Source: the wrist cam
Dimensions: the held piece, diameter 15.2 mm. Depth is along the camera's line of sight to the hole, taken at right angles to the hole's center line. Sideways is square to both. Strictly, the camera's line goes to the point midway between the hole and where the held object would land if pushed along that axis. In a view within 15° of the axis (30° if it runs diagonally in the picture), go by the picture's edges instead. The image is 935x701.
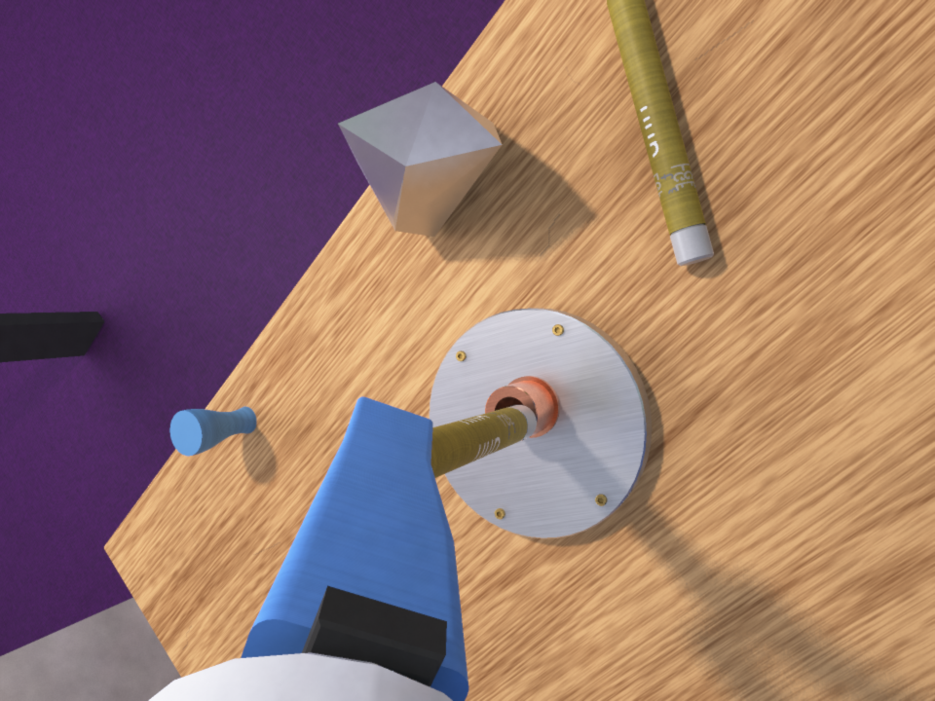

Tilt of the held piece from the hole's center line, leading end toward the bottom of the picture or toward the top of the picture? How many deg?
1 degree down
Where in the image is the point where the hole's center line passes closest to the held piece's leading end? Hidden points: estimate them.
(509, 414)
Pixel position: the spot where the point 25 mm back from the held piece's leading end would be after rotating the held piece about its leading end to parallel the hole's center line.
(496, 432)
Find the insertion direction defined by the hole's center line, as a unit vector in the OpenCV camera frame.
[0.46, -0.07, 0.89]
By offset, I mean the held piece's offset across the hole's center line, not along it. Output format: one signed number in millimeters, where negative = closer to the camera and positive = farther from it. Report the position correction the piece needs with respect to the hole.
3.6
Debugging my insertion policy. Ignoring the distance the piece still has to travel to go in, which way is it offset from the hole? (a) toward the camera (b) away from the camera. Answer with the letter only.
a
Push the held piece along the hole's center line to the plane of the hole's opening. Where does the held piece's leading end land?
(521, 421)
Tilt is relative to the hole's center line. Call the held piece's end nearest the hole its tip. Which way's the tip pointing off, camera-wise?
Away from the camera.
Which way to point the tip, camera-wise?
Toward the camera.
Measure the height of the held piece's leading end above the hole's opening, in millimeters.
0.8
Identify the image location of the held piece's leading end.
(520, 421)
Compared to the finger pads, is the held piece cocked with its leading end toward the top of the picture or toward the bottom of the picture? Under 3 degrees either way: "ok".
Down
